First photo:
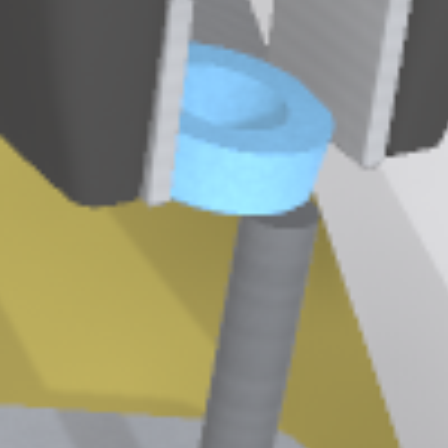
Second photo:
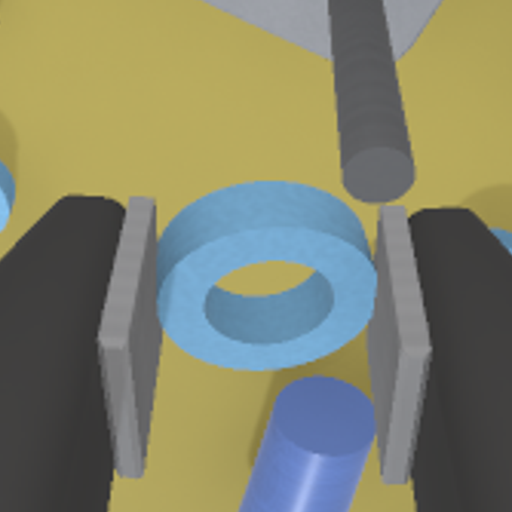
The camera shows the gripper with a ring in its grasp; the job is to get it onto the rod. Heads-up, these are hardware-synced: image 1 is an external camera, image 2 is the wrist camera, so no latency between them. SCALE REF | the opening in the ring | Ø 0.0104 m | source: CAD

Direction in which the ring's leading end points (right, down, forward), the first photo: [-0.23, 0.75, 0.62]
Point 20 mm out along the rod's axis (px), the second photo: (401, 340)
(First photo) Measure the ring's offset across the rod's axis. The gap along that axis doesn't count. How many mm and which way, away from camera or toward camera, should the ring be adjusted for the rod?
8 mm away from the camera.
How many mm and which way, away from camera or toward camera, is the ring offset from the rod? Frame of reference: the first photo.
8 mm toward the camera.
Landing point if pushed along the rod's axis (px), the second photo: (263, 197)
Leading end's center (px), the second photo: (261, 255)
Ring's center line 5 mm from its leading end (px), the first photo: (224, 103)
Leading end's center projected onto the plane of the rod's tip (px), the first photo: (192, 244)
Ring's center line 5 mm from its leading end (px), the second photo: (268, 299)
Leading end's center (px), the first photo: (206, 159)
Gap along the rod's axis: 8 mm
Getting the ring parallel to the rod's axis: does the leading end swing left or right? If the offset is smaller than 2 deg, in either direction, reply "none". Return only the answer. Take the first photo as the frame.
Right
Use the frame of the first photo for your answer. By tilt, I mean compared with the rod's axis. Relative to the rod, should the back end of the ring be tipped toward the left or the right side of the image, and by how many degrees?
Toward the left side, 8 degrees
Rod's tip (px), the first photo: (280, 209)
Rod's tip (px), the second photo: (378, 176)
